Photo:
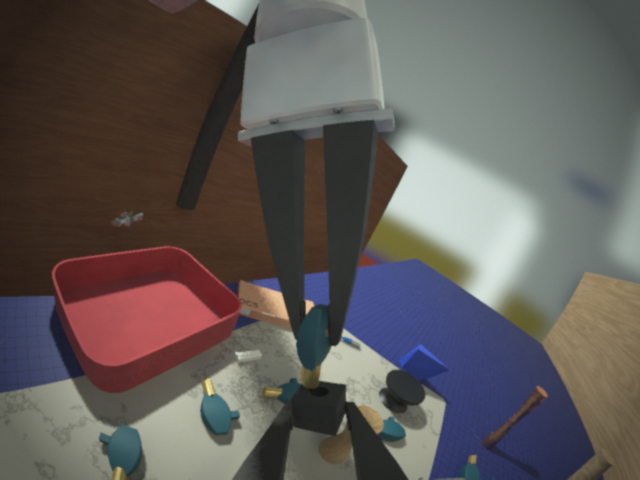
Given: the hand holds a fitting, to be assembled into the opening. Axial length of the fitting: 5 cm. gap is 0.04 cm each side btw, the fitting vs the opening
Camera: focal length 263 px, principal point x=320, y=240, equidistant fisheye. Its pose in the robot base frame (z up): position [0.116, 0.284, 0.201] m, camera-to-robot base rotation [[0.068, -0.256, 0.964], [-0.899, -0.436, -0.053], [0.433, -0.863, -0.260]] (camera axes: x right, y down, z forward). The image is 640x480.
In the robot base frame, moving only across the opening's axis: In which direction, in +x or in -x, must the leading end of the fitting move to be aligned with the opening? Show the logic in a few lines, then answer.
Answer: Move right ≈ 5.2 mm, along [0.11, -0.89, 0.44]
Move away from the camera ≈ -5.8 mm, along [0.97, 0.00, -0.23]
x: 5.2 × 0.11 + -5.8 × 0.97 = -5.1 mm
Answer: -x
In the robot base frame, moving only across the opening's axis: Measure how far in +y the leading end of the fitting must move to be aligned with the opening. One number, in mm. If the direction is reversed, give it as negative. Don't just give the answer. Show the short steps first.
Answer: Move right ≈ 5.2 mm, along [0.11, -0.89, 0.44]
Move away from the camera ≈ -5.8 mm, along [0.97, 0.00, -0.23]
y: 5.2 × -0.89 + -5.8 × 0.0 = -4.6 mm
Answer: -4.6
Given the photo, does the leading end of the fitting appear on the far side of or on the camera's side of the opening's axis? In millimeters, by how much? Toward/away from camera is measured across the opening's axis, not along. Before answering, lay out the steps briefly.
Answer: Leading end at x=310, y=384, opening at x=319, y=391
Gap along the axis ≈ 1.5 mm
Pushed straight in, it lands at x=310, y=386
Its miss has a component of 5.5 px away from the camera
Scale that way ≈ 0.95 px/mm
Offset = 5.5 / 0.95 = 5.8 mm
Answer: Far side, 5.8 mm
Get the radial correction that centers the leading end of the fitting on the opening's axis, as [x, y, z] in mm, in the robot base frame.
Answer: [-5.1, -4.7, 3.6]
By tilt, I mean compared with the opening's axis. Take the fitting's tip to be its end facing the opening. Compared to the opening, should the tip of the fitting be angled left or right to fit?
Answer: Right.
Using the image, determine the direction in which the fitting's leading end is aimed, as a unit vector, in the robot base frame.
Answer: [-0.22, -0.33, -0.92]
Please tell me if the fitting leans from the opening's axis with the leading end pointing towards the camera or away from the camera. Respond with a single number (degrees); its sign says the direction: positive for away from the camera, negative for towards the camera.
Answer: 0
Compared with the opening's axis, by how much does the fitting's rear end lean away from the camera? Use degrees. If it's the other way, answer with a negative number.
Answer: 0
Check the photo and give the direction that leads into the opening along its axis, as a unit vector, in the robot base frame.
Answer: [-0.20, -0.45, -0.87]
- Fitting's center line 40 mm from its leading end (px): x=318, y=323
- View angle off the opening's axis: 54 degrees
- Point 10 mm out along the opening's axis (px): x=319, y=377
